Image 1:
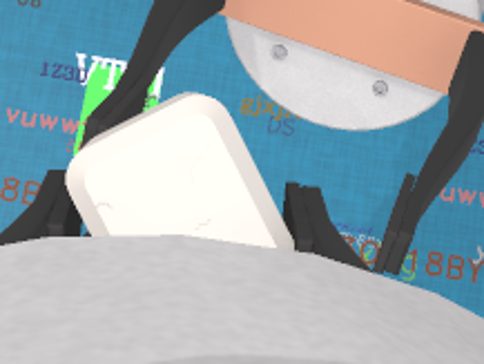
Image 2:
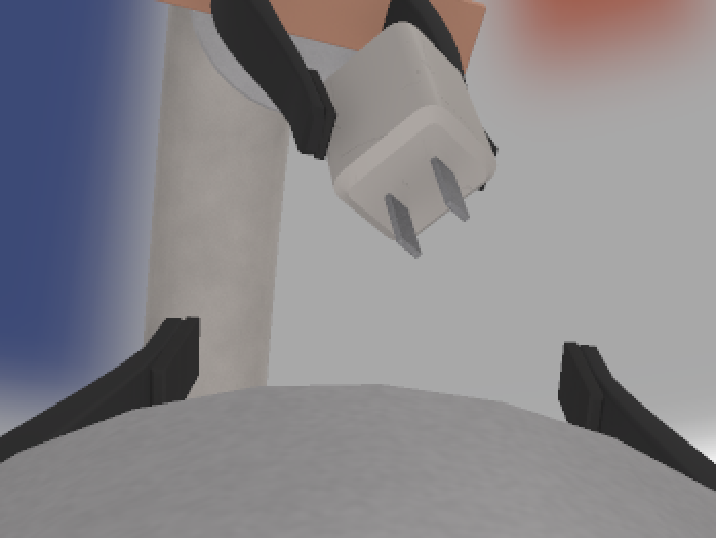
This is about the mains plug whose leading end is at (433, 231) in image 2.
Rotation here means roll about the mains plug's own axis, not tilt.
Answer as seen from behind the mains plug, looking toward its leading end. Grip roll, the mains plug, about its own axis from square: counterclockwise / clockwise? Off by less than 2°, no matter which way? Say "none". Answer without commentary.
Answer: counterclockwise

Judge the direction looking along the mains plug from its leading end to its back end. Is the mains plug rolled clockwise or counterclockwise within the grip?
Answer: clockwise

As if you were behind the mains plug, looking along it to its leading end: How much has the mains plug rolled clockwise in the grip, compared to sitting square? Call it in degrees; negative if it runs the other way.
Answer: -31

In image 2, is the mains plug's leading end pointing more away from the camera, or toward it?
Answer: toward
